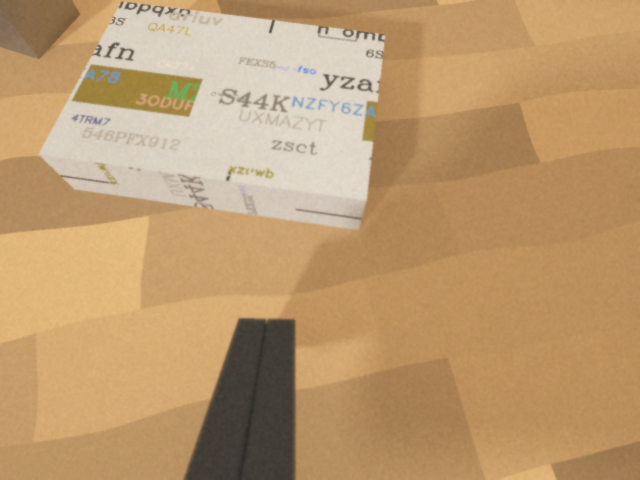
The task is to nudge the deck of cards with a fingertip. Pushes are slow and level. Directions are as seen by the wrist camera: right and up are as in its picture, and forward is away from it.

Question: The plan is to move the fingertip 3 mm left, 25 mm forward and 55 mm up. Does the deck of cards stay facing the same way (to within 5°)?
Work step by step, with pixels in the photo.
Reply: The push goes from [268, 344] to [269, 139].
In the photo, it goes mostly up.
The center of mass is at [233, 109].
The push's line passes right of the center of mass.
Pushing up, right of the center of mass, turns it counterclockwise.
Answer: No
